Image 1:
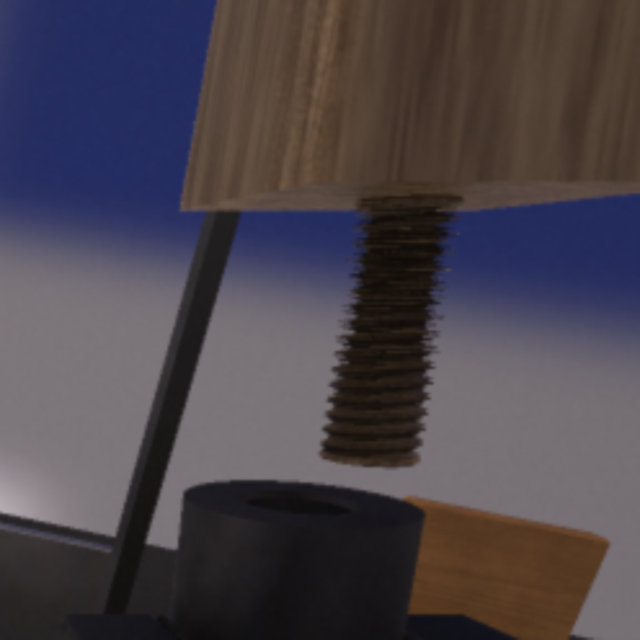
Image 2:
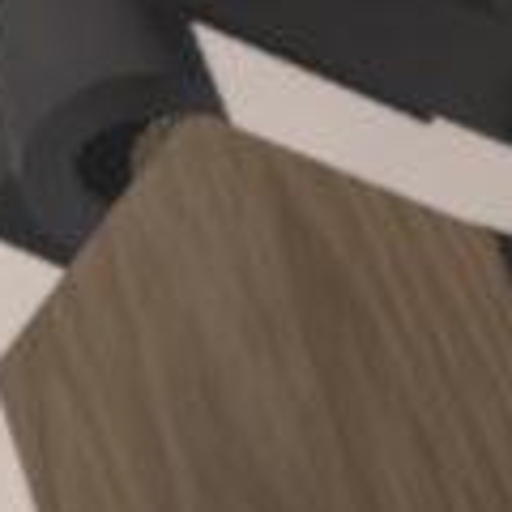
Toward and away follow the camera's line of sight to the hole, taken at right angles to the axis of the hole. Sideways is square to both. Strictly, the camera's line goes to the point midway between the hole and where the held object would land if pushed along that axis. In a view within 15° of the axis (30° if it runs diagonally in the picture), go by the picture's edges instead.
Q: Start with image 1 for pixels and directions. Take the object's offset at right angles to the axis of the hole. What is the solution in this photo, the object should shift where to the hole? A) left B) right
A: A
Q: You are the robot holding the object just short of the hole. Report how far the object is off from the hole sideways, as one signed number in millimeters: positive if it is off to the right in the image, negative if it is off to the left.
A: +4.8 mm
